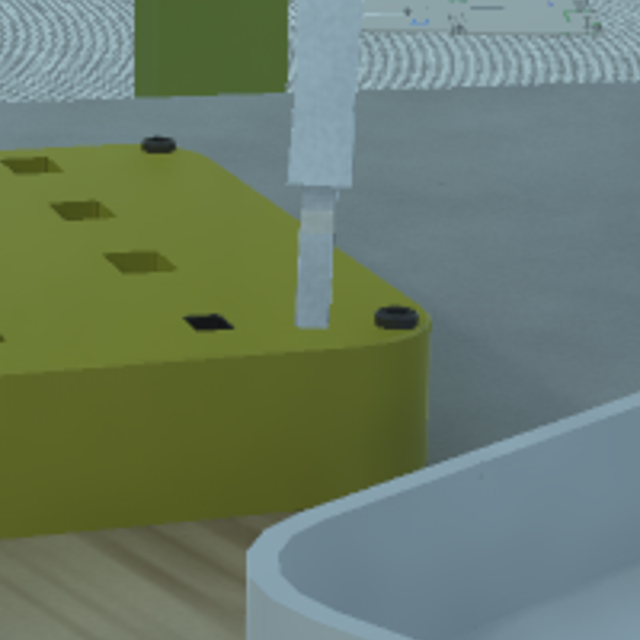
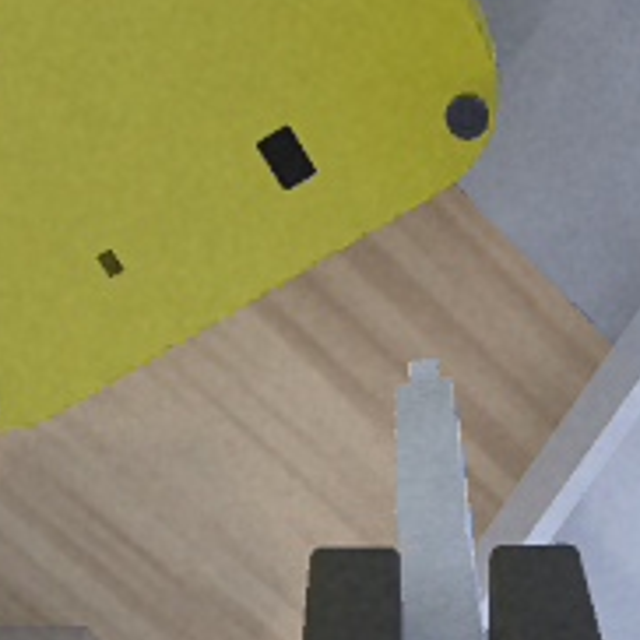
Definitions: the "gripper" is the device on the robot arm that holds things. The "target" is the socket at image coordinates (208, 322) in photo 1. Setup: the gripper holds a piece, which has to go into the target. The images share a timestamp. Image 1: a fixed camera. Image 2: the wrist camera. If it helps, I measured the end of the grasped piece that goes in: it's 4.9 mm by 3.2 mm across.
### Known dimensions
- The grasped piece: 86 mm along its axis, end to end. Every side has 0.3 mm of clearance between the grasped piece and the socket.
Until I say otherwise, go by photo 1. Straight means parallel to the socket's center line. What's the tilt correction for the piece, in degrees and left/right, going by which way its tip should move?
2° right
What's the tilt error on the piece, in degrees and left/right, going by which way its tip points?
2° left
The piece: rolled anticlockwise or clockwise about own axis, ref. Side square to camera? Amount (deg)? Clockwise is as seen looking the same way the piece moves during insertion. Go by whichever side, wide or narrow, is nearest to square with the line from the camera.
Unclear from this view: probably between 16° clockwise and 14° anticlockwise. I'd look again from closer, or from another side.
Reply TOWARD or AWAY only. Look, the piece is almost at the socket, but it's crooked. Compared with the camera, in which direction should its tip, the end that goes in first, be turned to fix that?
AWAY
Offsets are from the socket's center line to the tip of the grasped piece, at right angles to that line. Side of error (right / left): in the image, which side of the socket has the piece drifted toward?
Right
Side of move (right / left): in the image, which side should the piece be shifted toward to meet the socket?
Left
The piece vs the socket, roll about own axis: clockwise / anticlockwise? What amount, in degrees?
clockwise, 21°
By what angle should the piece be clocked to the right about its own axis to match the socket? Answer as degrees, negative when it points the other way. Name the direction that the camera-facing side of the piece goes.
21
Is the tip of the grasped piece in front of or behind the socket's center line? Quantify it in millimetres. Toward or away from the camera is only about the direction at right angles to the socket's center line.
in front, 24 mm
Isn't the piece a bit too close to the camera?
Yes
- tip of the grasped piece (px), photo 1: (312, 321)
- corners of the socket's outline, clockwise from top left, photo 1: (182, 316), (217, 314), (234, 328), (198, 331)
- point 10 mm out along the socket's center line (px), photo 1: (209, 229)
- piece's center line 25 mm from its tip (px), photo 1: (327, 58)
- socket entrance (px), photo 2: (286, 158)
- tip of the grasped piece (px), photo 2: (425, 380)
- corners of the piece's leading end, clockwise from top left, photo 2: (407, 361), (437, 356), (443, 399), (414, 404)
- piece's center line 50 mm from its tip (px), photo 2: (439, 563)
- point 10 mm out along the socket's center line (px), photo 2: (278, 181)
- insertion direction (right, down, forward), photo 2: [0.00, -0.51, 0.86]
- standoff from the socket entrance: 7 mm
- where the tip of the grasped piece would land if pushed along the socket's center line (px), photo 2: (426, 358)
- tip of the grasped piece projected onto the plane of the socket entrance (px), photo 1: (310, 395)
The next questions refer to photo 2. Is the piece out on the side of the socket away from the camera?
Yes
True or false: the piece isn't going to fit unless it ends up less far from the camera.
True
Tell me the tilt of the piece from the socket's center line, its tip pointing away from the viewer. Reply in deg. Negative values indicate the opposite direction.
2
